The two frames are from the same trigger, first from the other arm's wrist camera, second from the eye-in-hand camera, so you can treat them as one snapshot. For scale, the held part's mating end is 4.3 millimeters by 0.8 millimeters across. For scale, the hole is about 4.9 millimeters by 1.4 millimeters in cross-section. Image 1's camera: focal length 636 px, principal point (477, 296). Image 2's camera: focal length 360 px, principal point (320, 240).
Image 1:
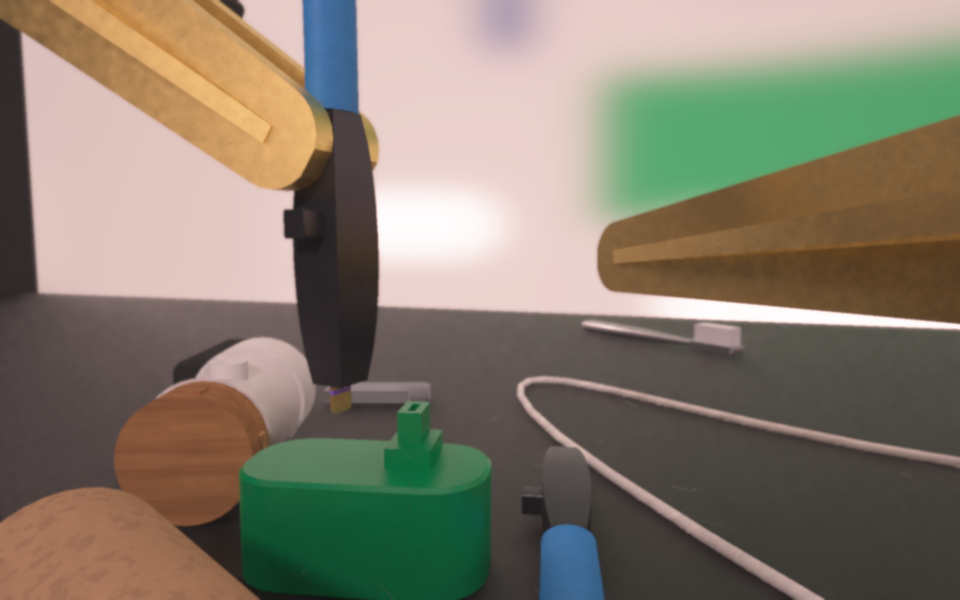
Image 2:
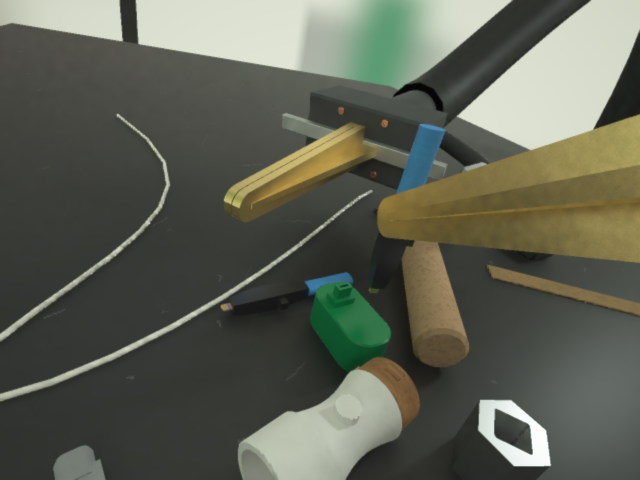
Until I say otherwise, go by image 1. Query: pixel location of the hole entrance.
(414, 407)
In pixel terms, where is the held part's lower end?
(341, 411)
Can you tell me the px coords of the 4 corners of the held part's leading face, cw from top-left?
(332, 413), (346, 408), (349, 408), (335, 413)
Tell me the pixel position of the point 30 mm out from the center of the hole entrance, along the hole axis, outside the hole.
(412, 241)
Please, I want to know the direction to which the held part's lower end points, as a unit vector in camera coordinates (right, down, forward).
[0.01, 1.00, 0.10]
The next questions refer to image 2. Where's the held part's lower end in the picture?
(373, 292)
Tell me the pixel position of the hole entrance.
(344, 285)
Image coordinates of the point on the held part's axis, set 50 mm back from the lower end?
(406, 199)
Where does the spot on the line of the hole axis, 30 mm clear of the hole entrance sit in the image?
(359, 233)
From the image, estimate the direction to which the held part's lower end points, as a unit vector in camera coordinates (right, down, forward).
[-0.20, 0.83, 0.52]
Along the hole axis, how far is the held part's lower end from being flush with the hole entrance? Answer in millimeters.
2 mm
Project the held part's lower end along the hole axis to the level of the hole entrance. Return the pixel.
(372, 295)
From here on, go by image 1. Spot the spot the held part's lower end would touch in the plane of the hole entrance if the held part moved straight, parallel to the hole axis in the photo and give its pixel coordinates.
(341, 420)
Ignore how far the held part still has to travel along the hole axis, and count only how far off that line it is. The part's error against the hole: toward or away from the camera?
Toward
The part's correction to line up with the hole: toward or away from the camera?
Away
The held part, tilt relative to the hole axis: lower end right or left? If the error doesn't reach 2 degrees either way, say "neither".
neither
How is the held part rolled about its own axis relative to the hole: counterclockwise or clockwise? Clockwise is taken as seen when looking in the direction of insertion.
clockwise
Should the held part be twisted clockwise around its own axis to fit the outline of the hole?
no
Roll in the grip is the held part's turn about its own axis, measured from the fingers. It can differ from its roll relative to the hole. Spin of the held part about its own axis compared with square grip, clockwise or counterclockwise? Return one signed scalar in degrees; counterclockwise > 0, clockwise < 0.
-10
